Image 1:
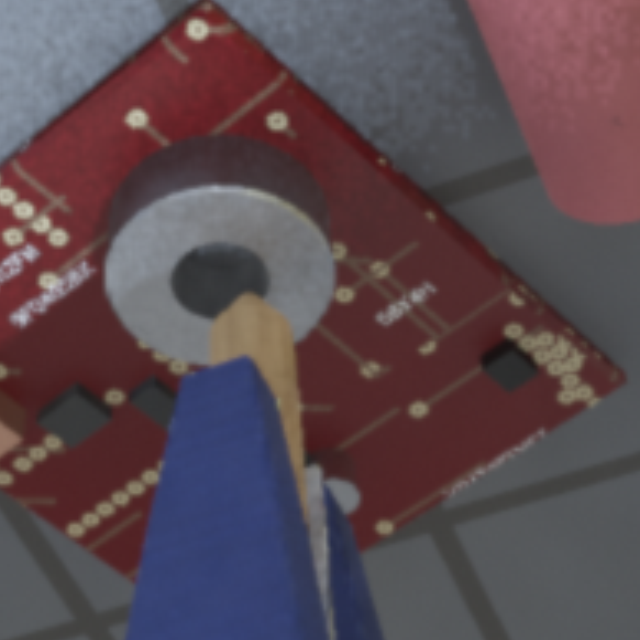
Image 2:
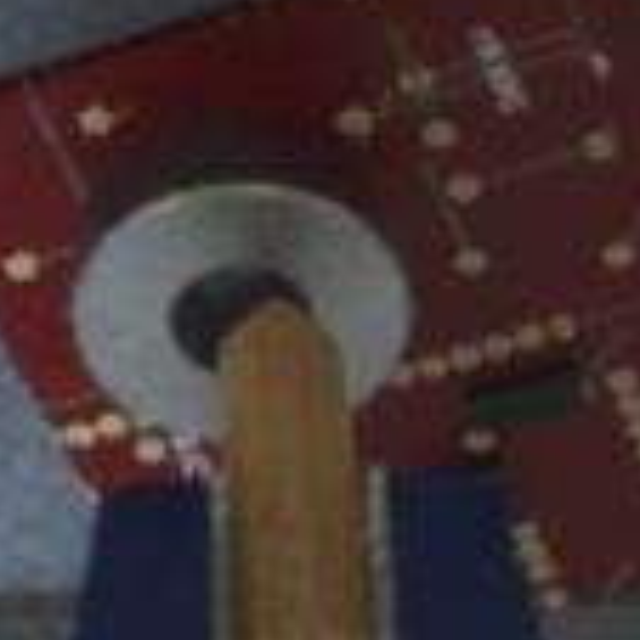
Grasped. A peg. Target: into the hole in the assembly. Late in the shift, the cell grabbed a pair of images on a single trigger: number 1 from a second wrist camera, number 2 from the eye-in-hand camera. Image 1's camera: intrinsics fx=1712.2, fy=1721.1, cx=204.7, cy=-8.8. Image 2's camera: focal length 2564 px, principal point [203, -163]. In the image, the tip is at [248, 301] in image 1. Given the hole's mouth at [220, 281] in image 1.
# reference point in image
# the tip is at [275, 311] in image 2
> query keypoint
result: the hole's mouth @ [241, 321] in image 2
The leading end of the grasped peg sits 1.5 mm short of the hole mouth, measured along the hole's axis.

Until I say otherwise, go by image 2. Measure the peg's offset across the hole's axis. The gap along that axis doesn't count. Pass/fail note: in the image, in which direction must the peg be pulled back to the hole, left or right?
Left
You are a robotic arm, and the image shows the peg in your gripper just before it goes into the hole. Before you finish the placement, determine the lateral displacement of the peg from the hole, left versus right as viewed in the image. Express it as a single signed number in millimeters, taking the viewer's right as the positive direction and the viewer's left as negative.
+2 mm
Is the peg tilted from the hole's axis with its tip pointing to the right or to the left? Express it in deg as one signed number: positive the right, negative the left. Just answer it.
-2
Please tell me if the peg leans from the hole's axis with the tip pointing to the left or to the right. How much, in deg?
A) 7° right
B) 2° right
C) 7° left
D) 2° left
D
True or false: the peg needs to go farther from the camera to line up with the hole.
True
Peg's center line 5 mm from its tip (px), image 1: [250, 336]
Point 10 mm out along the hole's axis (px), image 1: [221, 350]
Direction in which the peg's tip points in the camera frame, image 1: [-0.02, -0.54, 0.84]
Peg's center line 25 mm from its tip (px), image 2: [302, 591]
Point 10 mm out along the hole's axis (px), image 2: [243, 424]
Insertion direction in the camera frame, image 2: [0.00, -0.51, 0.86]
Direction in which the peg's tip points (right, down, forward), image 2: [-0.04, -0.51, 0.86]
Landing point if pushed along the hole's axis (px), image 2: [274, 296]
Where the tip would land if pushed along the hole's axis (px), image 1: [248, 291]
